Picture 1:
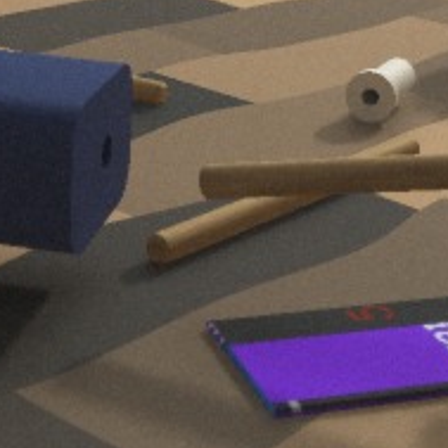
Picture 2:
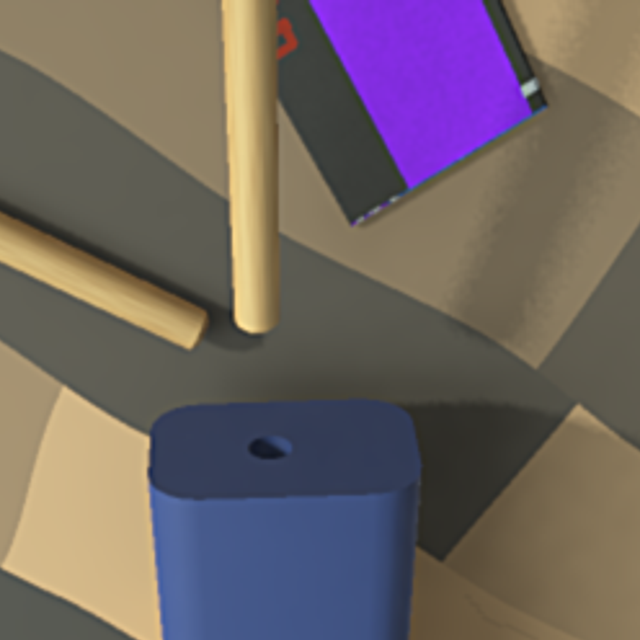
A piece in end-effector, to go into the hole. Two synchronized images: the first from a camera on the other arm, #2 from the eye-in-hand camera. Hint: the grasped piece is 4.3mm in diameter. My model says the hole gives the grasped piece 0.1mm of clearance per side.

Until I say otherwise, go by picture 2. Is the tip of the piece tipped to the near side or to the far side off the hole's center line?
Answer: Far side
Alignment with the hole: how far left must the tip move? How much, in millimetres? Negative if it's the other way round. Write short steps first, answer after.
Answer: Tip at [258, 324], hole at [270, 447]
Gap along the axis ≈ 12.0 mm
Pushed straight in, it lands at [260, 434]
Its miss has a component of 9.3 px left
Scale that way ≈ 9.81 px/mm
Offset = 9.3 / 9.81 = 0.9 mm
Final answer: -0.9
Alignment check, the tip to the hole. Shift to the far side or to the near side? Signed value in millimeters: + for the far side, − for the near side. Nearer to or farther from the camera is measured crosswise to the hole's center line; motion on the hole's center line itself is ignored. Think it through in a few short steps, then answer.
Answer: Picture 2: tip at [258, 324], hole at [270, 447]
Picture 1: tip at [201, 182], hole at [106, 152]
Let g be the gap along the axis, d the offset away from picture 2's camera, and s the offset to the right in picture 2
s ≈ -0.9 mm
In picture 2 it looks 11.6 mm out along the axis: 0.86 g + 0.51 d = 11.6
In picture 1 it looks 2.2 mm across the axis (down is positive): 0.94 d + 0.33 s = 2.2
Solving: g = 11.9 mm, d = 2.7 mm
Final answer: -2.7
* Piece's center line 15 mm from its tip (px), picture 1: [323, 176]
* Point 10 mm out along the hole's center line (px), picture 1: [185, 162]
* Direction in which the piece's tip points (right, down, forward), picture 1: [-0.97, 0.03, 0.24]
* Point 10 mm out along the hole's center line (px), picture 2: [268, 355]
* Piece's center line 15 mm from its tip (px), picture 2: [254, 177]
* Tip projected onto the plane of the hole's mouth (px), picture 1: [108, 170]
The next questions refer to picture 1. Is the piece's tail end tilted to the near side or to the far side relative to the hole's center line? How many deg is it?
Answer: 3° to the near side
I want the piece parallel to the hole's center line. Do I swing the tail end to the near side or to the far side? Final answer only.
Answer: Far side
